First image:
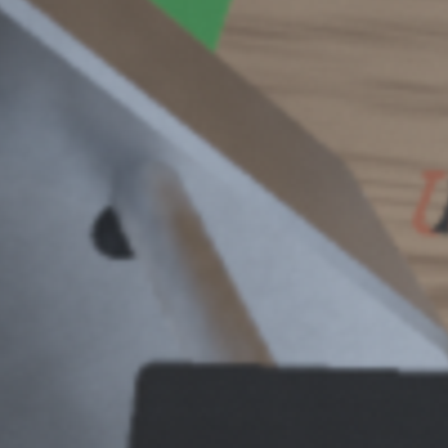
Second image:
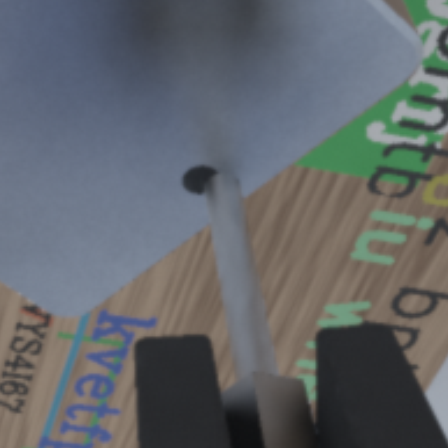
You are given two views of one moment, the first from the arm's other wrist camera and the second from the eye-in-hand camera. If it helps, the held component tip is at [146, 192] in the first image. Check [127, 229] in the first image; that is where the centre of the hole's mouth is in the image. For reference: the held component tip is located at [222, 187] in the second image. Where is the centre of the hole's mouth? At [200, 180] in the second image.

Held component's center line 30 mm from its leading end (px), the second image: [256, 372]

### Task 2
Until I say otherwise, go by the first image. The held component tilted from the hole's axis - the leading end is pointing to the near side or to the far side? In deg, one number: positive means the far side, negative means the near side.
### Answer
+1

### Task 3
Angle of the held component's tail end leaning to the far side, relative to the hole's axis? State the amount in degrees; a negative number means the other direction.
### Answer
-1
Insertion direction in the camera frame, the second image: [-0.04, -0.56, 0.83]

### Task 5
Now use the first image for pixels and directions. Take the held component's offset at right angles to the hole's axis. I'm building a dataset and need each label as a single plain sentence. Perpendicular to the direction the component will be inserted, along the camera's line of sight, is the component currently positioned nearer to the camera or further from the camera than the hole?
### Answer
It is positioned nearer to the camera.

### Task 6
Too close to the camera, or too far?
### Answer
Too close.
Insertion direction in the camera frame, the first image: [-0.34, -0.63, 0.70]
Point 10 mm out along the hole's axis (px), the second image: [208, 234]
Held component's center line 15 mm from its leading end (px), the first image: [214, 329]
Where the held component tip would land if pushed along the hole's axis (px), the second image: [222, 186]
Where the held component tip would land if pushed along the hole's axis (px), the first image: [145, 190]
